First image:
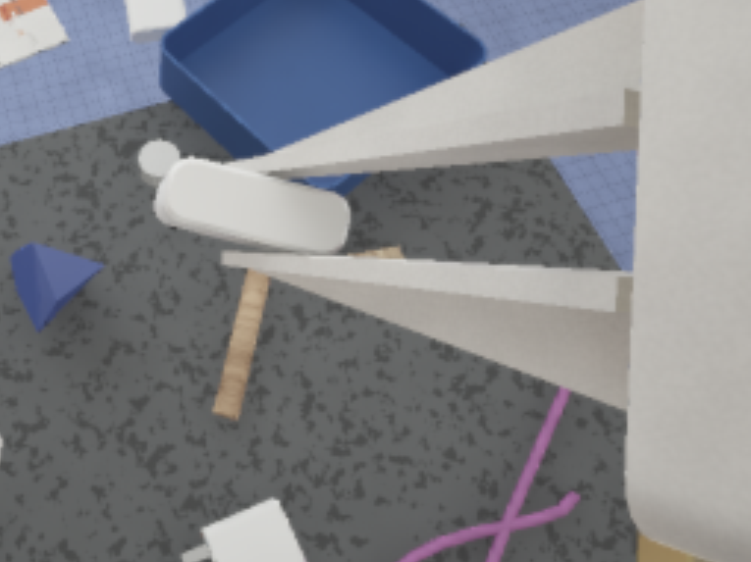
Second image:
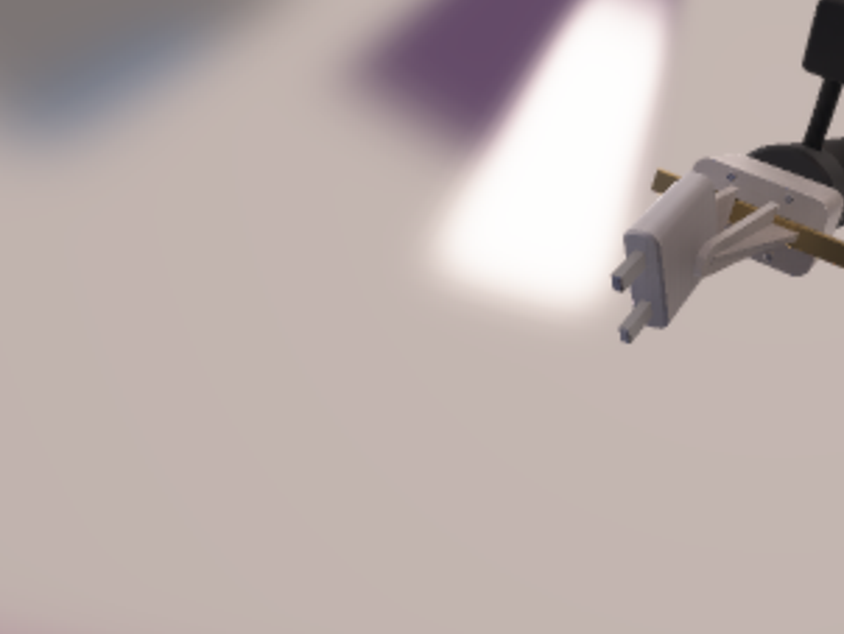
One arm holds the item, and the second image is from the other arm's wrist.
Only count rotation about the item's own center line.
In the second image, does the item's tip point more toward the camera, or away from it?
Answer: Toward
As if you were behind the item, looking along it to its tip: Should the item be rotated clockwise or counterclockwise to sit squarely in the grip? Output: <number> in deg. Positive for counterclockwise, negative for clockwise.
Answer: +12
